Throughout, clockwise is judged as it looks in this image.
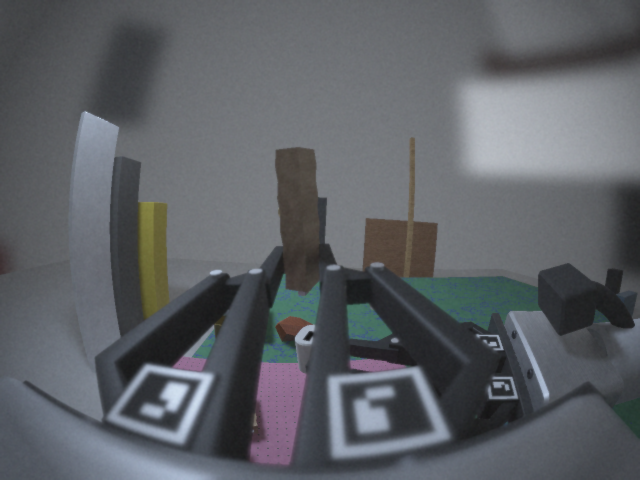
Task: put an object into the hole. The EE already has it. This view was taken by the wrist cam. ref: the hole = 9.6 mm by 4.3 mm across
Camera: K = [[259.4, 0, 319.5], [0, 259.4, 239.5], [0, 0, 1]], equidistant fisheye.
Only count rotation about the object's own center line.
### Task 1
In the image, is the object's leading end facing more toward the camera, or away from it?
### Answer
Away
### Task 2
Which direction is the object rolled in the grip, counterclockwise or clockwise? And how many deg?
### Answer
Clockwise, 22°
